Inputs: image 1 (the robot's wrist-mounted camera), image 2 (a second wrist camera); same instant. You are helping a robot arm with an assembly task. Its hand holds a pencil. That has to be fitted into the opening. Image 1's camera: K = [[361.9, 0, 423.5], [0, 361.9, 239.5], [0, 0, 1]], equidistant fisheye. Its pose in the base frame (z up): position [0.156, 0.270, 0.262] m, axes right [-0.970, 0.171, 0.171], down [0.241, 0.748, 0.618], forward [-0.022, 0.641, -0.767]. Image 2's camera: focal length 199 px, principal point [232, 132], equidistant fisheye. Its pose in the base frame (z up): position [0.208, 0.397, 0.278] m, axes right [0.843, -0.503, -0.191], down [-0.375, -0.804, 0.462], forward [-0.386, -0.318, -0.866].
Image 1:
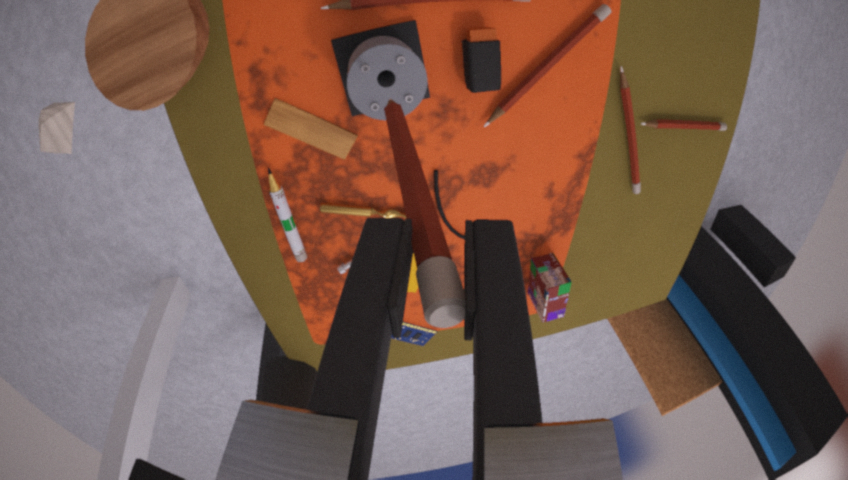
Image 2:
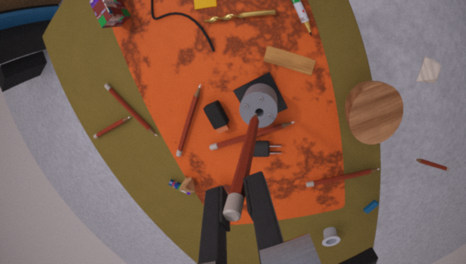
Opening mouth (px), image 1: [386, 78]
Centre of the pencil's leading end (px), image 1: [390, 99]
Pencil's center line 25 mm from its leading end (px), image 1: [394, 114]
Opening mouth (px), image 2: [259, 112]
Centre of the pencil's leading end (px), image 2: [256, 113]
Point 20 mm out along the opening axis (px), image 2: [258, 119]
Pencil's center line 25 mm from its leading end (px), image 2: [254, 122]
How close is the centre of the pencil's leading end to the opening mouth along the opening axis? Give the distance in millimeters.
Unclear from this far: probably 5 to 28 mm. A closer look would help.
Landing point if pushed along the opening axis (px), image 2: [257, 107]
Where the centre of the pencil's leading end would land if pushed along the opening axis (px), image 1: [387, 90]
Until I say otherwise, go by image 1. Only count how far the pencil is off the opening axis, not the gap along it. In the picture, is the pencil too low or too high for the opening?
It's too low in the picture.
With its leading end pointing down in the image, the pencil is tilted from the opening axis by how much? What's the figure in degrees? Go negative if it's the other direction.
-1
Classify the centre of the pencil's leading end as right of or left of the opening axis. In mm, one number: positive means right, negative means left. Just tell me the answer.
0
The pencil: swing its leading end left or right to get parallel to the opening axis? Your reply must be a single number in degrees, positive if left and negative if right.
1
